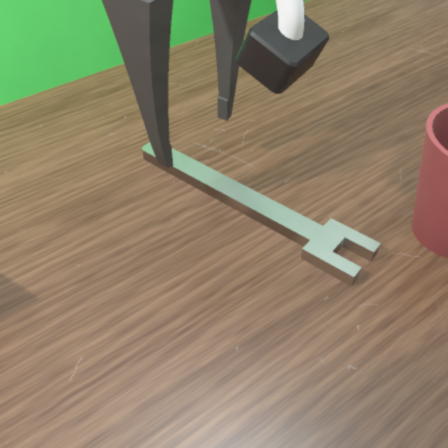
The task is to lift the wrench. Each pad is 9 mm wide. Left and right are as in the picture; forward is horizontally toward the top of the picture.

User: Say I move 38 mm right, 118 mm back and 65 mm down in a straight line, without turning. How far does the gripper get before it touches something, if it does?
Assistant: About 73 mm
